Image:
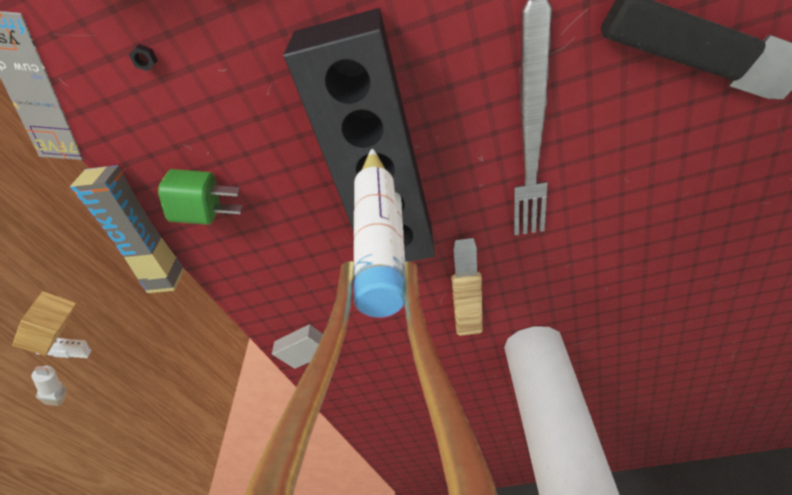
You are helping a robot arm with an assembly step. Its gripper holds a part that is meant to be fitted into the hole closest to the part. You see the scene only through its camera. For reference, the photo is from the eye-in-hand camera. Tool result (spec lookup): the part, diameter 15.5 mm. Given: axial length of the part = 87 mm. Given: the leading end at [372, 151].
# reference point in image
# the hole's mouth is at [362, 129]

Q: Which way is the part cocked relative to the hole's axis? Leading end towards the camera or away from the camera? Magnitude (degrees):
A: 0 degrees
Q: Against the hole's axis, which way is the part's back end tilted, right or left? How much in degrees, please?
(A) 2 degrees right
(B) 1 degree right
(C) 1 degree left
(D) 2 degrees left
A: A
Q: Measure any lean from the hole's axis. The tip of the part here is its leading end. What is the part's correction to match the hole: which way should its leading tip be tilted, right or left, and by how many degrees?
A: Right, 2 degrees
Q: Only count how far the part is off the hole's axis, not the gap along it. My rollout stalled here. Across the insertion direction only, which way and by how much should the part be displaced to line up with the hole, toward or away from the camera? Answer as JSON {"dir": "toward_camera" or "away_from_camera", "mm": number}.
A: {"dir": "toward_camera", "mm": 4.1}
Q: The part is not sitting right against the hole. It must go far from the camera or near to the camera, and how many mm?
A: Near to the camera, by 4.1 mm.
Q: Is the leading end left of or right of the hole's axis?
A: Right
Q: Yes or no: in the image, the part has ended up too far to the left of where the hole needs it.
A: No
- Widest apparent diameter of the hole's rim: 42 px
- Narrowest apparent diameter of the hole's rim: 38 px
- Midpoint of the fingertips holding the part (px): [379, 265]
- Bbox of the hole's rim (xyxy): [341, 109, 383, 147]
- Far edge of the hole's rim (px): [361, 147]
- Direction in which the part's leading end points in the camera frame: [-0.06, -0.68, 0.74]
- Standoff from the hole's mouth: 11.7 mm
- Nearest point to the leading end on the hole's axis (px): [361, 142]
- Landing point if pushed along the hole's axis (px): [372, 137]
